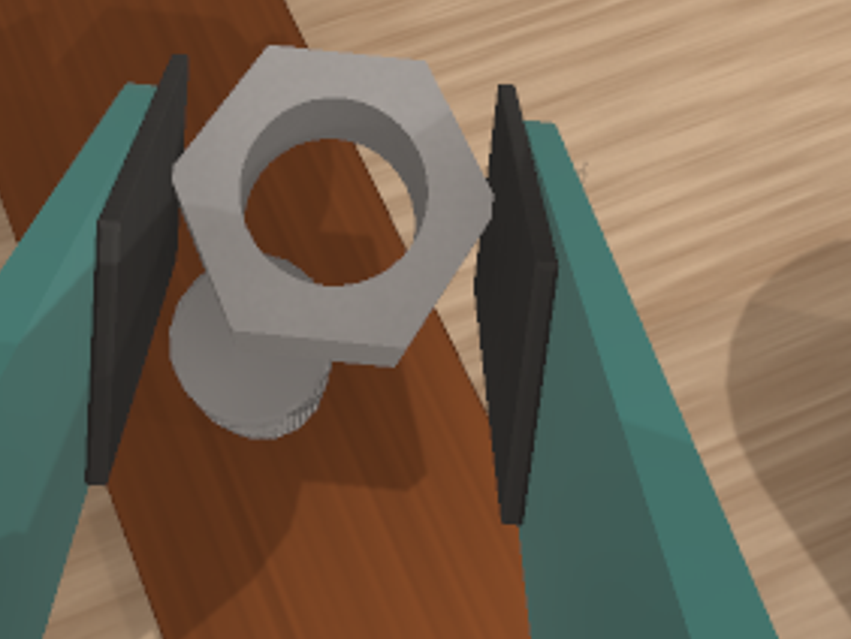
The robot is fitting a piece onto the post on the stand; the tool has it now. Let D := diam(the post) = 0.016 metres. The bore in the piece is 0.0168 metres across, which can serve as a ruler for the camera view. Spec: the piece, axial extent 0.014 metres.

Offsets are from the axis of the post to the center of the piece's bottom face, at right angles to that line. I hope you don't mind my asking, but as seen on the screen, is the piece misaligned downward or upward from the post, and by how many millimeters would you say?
Upward, 10.6 mm

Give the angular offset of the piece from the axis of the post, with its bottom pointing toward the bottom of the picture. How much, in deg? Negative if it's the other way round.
2
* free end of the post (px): [252, 336]
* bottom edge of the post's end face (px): [249, 418]
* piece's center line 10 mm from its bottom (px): [332, 198]

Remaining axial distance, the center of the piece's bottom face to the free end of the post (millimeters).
Unclear when looking along the axis: about 0 to 5 mm. A look from the side would help.
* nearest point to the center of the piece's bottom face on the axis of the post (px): [252, 335]
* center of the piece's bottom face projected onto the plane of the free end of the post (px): [329, 223]
